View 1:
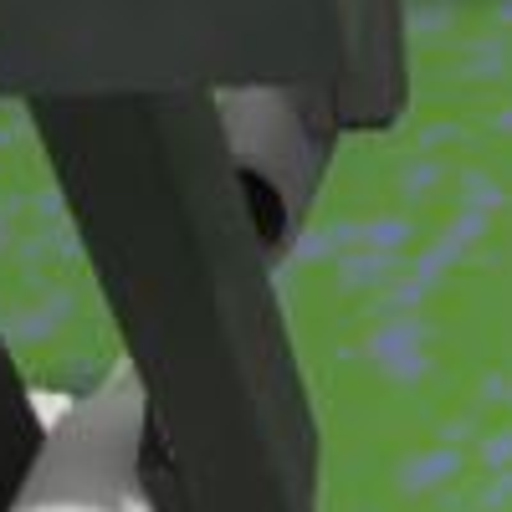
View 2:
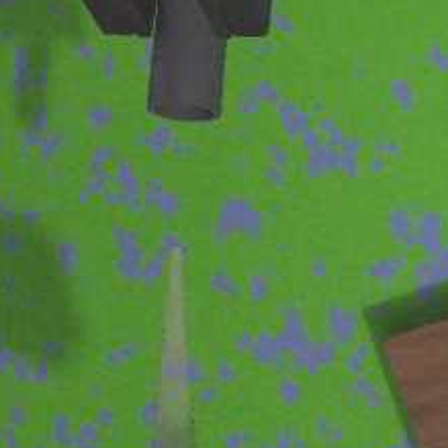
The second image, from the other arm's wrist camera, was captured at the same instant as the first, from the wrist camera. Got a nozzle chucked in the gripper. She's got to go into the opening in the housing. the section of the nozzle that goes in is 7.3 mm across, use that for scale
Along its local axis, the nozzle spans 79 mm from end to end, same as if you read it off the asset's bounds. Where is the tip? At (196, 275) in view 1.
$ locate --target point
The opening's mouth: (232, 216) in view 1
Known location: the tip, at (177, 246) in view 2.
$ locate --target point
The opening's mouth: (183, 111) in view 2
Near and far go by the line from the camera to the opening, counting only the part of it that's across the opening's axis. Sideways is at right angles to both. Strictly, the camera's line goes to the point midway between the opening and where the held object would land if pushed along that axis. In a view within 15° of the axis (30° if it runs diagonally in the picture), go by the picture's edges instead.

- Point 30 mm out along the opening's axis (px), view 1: (167, 348)
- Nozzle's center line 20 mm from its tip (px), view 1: (155, 371)
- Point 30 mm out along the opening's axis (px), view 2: (171, 302)
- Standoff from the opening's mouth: 22 mm
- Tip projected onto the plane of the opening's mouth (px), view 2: (186, 107)
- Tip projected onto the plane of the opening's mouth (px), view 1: (242, 186)

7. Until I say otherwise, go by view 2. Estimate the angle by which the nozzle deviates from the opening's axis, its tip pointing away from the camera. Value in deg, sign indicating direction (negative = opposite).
1.3

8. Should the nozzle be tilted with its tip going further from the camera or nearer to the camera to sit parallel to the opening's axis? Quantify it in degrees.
1.3 deg nearer

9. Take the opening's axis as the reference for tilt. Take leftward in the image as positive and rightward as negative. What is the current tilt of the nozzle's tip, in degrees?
1.7°

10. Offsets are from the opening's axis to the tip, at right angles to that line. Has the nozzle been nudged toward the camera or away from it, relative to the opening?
Toward it

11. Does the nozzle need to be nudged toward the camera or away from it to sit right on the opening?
Away from it
